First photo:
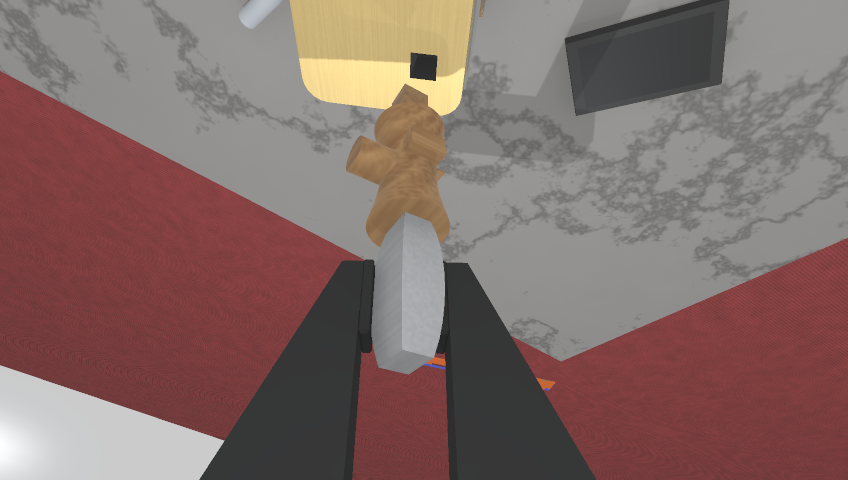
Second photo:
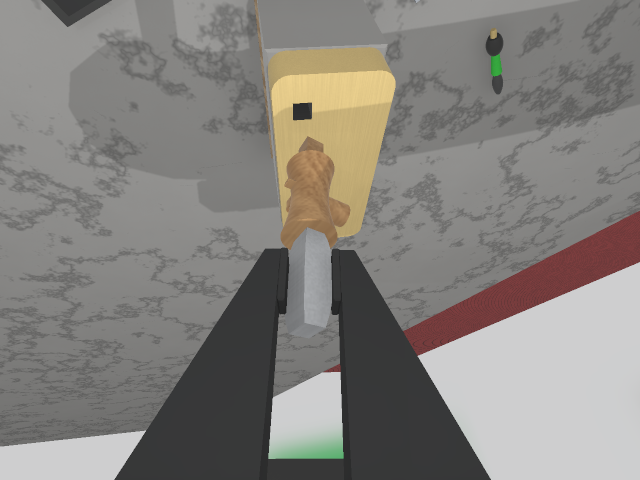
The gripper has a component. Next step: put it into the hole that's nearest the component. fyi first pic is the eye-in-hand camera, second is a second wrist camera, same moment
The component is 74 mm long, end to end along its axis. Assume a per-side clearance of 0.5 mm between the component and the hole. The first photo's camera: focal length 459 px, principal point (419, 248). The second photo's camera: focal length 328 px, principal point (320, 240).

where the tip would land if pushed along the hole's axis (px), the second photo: (303, 114)
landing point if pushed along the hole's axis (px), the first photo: (421, 62)
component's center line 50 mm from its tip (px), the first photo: (407, 249)
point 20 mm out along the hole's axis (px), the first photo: (411, 103)
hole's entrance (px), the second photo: (302, 111)
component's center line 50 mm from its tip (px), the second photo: (308, 252)
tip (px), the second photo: (311, 146)
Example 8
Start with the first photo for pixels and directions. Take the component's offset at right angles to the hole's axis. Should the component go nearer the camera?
No
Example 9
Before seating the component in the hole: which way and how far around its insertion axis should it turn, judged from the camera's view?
counterclockwise 29.2°
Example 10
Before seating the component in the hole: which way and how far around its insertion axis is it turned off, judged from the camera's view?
clockwise 29.2°
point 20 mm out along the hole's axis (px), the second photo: (309, 143)
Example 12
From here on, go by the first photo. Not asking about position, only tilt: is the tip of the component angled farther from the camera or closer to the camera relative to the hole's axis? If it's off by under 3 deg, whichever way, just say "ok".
ok
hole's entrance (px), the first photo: (423, 67)
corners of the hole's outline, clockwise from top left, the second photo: (292, 103), (312, 102), (311, 119), (293, 120)
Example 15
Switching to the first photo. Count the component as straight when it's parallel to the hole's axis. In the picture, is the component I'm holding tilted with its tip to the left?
Yes
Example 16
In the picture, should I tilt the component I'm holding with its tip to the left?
No
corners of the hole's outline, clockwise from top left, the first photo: (410, 52), (437, 55), (435, 81), (409, 77)
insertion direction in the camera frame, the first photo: [0.16, -0.74, 0.65]
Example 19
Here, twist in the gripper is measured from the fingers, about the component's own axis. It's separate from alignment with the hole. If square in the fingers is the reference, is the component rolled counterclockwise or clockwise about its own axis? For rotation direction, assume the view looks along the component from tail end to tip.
clockwise
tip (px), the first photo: (409, 98)
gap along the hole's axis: 2.0 cm
